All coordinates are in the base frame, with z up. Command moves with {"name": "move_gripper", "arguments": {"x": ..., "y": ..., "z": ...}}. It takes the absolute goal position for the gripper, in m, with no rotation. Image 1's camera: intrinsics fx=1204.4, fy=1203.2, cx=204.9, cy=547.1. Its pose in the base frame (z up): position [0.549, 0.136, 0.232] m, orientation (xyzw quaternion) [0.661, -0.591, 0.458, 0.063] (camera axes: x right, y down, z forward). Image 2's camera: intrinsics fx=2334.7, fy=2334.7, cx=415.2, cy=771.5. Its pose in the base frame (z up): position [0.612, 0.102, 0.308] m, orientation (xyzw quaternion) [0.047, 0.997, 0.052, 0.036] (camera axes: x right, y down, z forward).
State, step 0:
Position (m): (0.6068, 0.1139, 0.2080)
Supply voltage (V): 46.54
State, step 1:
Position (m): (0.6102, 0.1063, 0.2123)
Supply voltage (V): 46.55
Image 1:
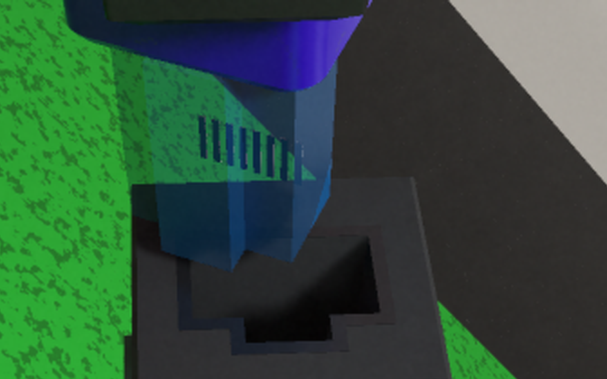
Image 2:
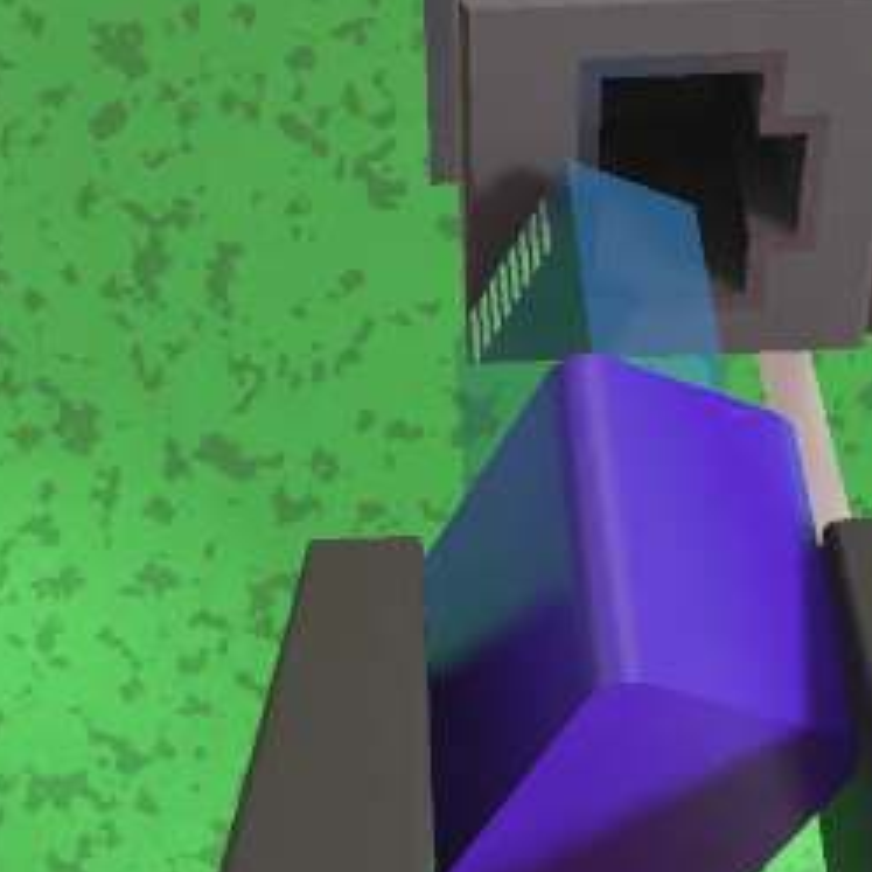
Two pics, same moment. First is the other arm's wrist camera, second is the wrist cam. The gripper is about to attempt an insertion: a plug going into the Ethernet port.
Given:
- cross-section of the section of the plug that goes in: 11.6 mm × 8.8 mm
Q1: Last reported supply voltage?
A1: 46.55 V
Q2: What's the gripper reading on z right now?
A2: 0.2123 m
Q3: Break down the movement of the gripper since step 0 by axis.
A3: (0.0034, -0.0076, 0.0043)
